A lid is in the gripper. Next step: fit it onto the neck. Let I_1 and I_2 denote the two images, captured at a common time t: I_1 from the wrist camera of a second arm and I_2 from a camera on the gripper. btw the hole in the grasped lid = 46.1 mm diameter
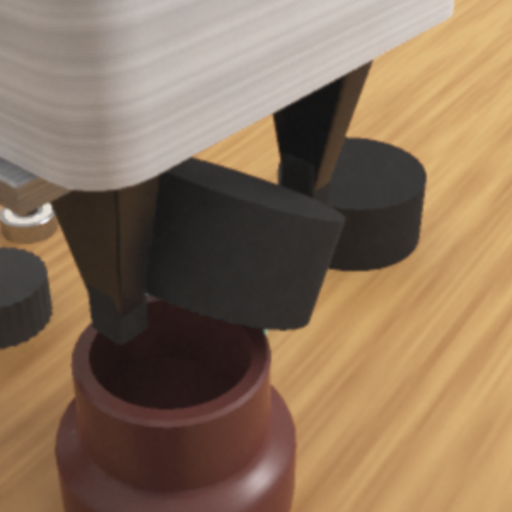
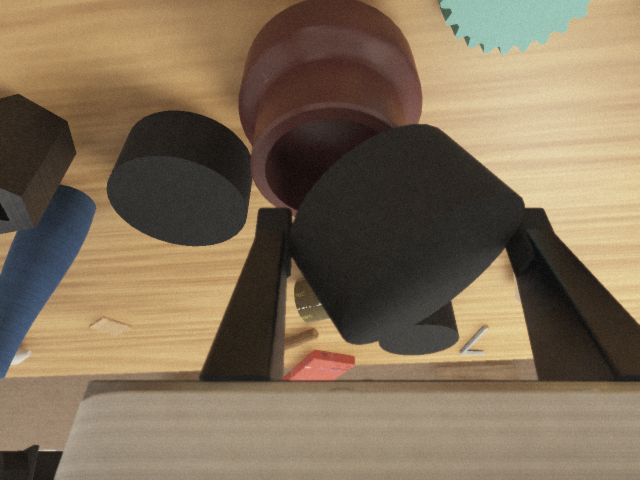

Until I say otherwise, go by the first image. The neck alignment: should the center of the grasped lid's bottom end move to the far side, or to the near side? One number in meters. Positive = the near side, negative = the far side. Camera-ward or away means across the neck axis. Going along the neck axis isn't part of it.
0.0075
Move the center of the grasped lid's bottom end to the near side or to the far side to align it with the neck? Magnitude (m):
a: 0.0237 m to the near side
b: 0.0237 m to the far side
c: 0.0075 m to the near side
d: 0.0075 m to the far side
c
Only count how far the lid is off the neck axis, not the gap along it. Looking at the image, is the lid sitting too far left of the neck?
No
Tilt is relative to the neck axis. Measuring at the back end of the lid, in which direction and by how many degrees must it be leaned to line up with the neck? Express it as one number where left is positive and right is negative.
+19.9°
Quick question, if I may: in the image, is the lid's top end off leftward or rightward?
It is off 19.9° rightward.
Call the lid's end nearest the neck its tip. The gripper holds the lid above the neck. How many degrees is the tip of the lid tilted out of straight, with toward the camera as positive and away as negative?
+22.0°
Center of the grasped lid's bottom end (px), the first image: (203, 284)
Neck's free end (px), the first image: (170, 349)
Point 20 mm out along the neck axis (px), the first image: (166, 277)
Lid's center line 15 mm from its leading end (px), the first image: (224, 221)
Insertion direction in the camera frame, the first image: [0.03, 0.86, 0.51]
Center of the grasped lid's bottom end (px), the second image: (374, 208)
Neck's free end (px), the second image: (331, 174)
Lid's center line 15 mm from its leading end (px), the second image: (409, 249)
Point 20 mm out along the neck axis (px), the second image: (332, 231)
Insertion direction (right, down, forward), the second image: [0.00, -0.80, 0.60]
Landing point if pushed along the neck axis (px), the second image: (370, 175)
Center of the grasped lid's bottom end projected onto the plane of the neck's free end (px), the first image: (204, 326)
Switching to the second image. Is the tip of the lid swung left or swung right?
It's swung left.
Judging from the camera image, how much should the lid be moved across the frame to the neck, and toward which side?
10.8 mm toward the left
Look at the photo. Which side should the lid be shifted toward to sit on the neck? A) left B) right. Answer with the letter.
A
